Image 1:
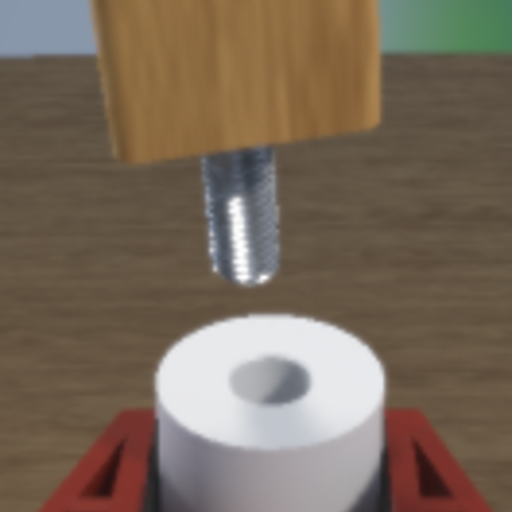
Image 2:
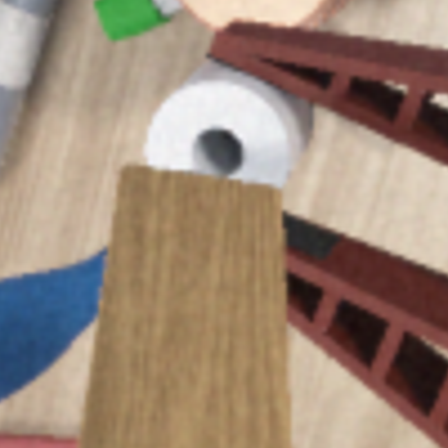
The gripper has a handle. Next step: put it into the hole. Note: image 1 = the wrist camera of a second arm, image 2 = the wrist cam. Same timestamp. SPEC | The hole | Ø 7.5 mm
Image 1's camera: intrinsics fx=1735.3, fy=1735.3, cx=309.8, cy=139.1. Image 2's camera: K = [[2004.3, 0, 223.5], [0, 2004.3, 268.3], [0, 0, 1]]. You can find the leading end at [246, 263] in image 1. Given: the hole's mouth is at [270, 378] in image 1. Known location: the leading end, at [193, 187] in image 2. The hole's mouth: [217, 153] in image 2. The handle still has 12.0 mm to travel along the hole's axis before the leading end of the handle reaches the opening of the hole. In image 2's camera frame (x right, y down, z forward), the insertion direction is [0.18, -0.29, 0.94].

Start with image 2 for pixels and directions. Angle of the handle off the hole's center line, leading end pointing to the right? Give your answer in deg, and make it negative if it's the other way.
-10
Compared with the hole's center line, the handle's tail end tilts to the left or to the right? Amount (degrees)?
10 degrees right
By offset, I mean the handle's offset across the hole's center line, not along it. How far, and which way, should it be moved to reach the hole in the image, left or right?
1.0 mm right
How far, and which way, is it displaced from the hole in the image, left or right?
1.0 mm left
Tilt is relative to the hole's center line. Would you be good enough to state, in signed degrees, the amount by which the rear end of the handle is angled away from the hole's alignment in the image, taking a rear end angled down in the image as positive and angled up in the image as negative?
+7°
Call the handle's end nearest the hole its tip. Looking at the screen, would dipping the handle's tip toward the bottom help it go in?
Yes
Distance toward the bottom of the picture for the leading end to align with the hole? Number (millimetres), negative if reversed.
-1.9
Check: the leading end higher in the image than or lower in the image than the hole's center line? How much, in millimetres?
1.9 mm lower
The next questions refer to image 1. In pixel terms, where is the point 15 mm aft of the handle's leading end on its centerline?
[235, 130]
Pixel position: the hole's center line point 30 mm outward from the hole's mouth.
[271, 79]
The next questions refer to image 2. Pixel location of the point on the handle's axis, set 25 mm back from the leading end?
[189, 260]
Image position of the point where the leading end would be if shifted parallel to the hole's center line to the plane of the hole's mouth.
[210, 166]
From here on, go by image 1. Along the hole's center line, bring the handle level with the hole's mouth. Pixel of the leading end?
[246, 376]
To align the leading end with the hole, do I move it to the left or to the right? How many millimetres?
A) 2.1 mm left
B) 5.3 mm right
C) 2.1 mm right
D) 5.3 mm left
C
